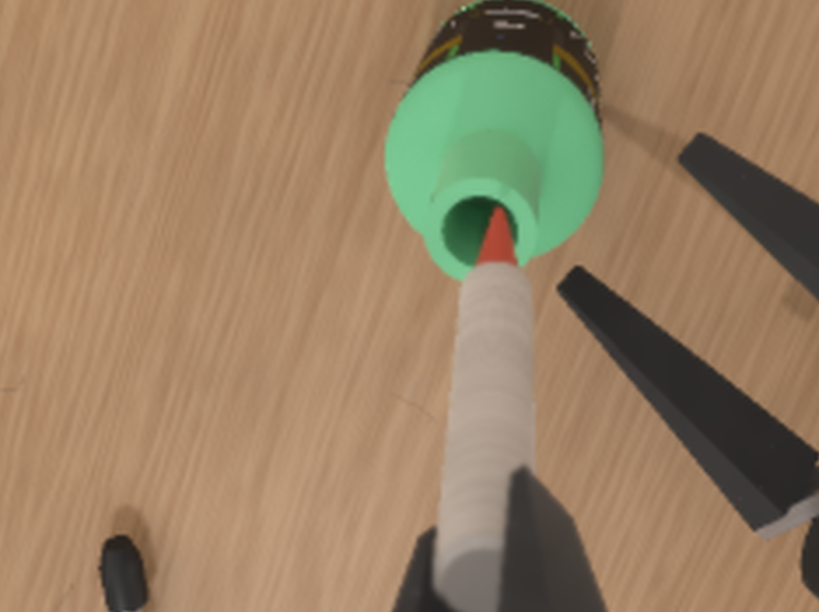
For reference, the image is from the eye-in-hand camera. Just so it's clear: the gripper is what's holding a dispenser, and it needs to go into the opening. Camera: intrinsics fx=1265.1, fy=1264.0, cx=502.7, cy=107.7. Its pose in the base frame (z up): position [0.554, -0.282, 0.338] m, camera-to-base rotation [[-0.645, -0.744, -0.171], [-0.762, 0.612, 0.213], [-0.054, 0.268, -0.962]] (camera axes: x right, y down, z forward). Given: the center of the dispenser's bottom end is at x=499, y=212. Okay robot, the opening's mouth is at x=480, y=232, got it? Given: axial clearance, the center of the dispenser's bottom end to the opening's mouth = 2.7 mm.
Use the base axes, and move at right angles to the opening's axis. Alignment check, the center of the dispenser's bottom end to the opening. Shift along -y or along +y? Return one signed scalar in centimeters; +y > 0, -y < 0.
0.62
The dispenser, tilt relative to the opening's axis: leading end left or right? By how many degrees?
left, 3 deg
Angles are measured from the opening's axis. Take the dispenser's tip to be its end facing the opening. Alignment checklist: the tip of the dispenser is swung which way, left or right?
left
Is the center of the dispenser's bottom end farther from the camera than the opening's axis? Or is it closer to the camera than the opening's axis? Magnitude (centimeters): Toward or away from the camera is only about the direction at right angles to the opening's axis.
closer, 0.57 cm
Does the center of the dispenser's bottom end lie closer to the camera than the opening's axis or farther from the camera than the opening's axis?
closer
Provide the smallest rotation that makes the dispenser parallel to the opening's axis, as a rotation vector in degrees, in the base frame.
[1, 5, 0]
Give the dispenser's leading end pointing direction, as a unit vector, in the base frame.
[0.08, -0.02, -1.00]
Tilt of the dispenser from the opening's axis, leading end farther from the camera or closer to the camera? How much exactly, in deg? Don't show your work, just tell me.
closer, 4 deg
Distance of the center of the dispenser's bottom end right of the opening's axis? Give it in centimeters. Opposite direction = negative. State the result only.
0.29
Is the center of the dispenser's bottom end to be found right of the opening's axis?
yes
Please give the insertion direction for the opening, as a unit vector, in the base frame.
[0.00, 0.00, -1.00]
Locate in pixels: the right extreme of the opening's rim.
x=517, y=238
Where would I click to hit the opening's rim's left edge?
x=442, y=225
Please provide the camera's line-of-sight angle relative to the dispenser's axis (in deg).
24 deg
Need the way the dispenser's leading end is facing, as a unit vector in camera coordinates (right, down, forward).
[0.01, -0.34, 0.94]
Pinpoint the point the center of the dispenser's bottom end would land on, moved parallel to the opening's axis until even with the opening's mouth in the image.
x=500, y=207
